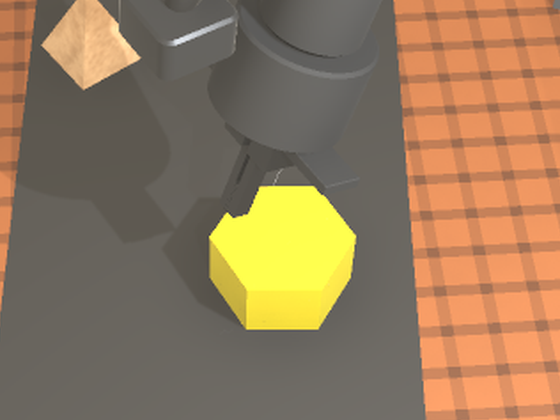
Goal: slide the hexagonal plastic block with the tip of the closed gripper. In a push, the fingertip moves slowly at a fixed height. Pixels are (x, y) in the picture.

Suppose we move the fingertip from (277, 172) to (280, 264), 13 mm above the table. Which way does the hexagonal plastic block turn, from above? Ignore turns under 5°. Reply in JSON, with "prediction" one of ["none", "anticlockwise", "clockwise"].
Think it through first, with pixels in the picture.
In the picture, it goes mostly down.
The center of mass is at (281, 257). Projected to the push's height, it's at (281, 263).
The push's line passes through the center of mass.
Pushing down, through the center of mass, slides it with almost no turn.
Answer: {"prediction": "none"}
